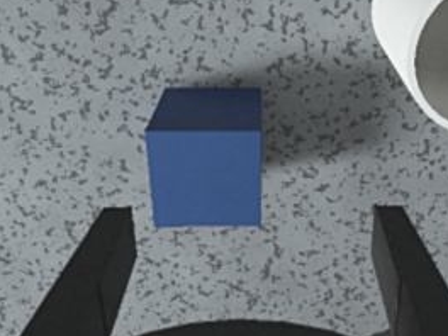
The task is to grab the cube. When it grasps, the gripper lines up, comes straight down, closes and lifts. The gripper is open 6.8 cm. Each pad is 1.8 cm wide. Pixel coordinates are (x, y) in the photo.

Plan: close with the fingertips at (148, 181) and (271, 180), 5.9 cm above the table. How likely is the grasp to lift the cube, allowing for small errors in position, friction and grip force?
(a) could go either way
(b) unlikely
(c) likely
a
